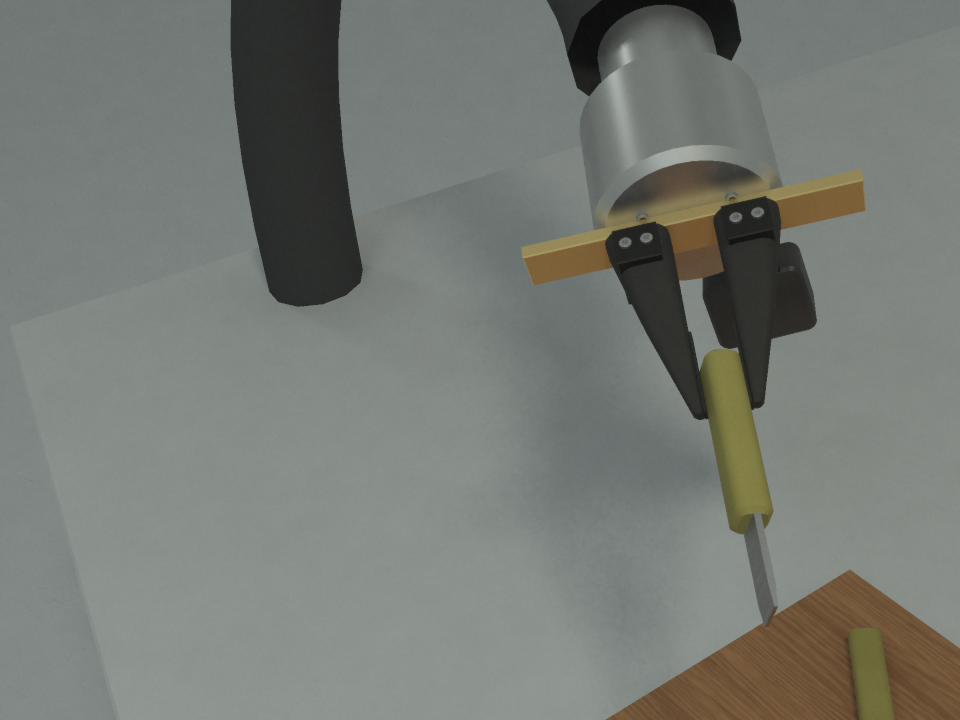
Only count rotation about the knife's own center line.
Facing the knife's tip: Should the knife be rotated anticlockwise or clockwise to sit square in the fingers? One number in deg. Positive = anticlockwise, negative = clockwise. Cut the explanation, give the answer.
19.8
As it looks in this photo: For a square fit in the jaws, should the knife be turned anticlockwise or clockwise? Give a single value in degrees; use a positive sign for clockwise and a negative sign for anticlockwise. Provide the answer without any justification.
-19.8
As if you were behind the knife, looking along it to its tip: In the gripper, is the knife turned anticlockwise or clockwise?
Anticlockwise
